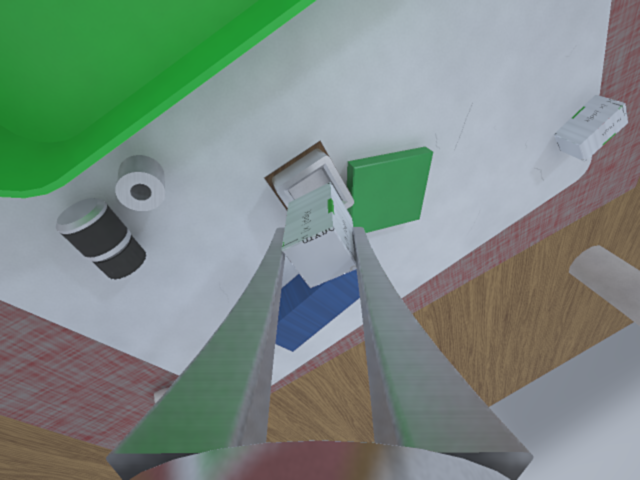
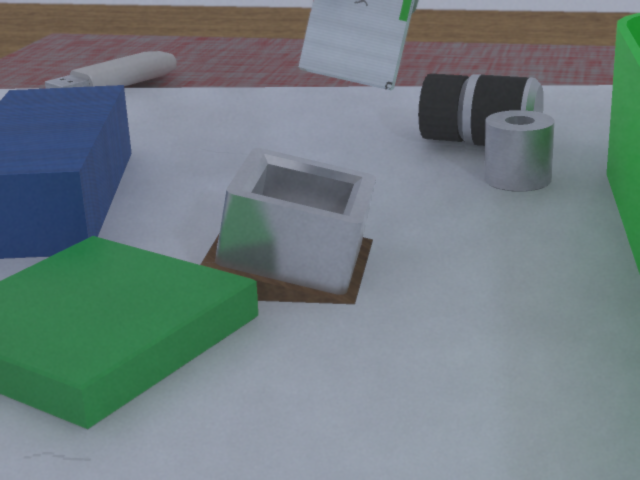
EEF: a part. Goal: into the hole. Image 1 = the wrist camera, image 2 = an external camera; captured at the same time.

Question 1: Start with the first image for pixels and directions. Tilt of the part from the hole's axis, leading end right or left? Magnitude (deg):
14° right
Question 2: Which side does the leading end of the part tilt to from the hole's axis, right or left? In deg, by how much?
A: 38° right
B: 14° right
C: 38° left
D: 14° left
B
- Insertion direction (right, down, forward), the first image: [-0.25, -0.43, 0.87]
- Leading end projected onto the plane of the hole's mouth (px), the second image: [326, 184]
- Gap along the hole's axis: 25.7 mm
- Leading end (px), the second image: [347, 80]
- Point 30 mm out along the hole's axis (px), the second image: [328, 60]
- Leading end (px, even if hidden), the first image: [320, 210]
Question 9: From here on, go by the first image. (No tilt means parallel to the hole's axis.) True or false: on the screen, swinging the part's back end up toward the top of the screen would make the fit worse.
False
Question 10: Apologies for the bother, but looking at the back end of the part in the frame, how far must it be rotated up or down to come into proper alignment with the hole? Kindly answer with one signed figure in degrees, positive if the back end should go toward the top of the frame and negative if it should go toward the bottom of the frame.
+8°
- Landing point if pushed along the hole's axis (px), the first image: [307, 192]
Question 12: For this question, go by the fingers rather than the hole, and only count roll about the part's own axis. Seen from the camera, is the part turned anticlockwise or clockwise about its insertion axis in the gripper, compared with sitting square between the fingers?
Anticlockwise
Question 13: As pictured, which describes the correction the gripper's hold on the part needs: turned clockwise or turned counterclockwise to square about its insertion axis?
It needs to be turned clockwise.
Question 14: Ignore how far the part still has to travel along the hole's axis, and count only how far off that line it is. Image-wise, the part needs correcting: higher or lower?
Lower
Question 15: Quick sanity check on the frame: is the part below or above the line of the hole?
Above
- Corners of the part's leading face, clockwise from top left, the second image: [300, 69], [310, 71], [391, 90], [388, 89]
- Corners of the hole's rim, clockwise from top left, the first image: [288, 191], [324, 167], [343, 201], [309, 223]
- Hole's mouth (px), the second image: [304, 183]
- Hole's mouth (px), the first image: [316, 196]
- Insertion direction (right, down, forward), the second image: [-0.18, 0.88, 0.43]
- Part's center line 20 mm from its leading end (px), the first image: [320, 235]
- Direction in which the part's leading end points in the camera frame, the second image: [-0.22, 0.96, 0.15]
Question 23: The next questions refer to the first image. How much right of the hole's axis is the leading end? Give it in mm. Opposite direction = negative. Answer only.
-4.6
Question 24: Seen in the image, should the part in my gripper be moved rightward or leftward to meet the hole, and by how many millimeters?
Rightward, 4.6 mm
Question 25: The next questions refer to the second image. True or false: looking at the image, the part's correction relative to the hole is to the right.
False
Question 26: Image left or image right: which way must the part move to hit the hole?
Image left
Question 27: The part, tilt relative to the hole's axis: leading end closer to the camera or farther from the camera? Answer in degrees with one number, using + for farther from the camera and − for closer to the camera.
-17
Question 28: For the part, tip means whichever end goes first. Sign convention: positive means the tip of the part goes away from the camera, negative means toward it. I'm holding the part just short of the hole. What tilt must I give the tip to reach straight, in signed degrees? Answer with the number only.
17
